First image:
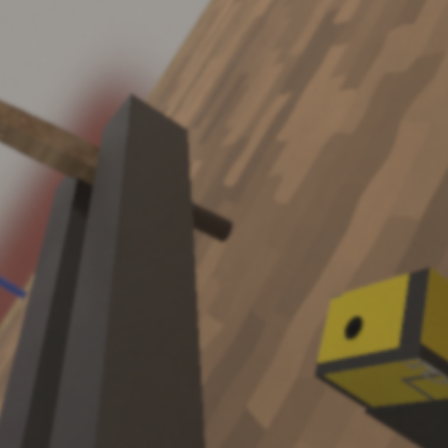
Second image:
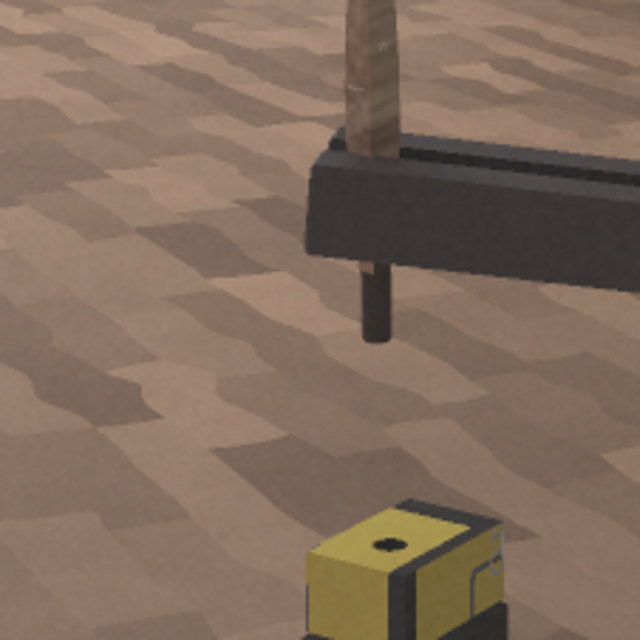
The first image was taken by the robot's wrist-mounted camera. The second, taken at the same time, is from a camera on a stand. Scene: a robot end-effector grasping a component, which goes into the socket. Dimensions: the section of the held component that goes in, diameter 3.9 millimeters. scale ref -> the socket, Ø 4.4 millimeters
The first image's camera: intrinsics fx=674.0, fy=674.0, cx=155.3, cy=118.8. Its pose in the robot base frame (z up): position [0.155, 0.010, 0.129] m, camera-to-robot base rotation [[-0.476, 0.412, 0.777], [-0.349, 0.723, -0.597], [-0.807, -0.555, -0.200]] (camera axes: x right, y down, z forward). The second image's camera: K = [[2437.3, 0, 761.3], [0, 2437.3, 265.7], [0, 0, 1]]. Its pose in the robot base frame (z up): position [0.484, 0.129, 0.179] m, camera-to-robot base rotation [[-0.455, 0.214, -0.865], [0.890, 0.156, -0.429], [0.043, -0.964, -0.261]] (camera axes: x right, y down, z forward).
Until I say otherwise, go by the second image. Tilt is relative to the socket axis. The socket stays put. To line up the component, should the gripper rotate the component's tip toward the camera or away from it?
Rotate the tip 8° toward the camera.
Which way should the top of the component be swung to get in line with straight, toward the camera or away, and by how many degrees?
Away from the camera, 8°
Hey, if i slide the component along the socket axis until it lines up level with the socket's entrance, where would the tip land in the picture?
(376, 541)
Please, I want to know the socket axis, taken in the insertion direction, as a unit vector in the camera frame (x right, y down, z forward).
[-0.04, 0.96, 0.26]
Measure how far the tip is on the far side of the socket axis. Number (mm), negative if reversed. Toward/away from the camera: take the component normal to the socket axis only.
1
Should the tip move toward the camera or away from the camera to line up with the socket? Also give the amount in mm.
toward, 1 mm
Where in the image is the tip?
(377, 337)
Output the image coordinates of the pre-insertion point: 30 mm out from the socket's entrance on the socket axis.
(390, 322)
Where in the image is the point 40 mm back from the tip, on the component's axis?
(371, 36)
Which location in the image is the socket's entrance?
(389, 544)
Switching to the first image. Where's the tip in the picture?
(227, 232)
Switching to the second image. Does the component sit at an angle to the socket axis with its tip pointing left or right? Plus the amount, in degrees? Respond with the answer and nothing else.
right, 1°
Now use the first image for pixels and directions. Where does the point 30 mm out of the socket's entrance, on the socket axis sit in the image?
(212, 234)
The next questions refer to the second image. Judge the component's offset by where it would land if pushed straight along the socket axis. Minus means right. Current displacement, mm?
2 mm
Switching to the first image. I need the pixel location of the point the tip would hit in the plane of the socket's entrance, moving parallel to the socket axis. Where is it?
(355, 316)
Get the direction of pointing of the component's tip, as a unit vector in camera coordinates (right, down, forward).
[0.88, 0.45, 0.14]
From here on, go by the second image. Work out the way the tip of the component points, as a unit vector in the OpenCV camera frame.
[-0.05, 0.92, 0.40]
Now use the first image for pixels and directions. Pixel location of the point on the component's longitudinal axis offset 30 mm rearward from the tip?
(59, 150)
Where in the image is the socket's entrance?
(353, 327)
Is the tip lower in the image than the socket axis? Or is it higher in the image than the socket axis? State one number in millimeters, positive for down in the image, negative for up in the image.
-2
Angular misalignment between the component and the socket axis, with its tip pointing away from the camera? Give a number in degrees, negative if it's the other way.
-4
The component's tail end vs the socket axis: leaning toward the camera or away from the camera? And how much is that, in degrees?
away, 4°
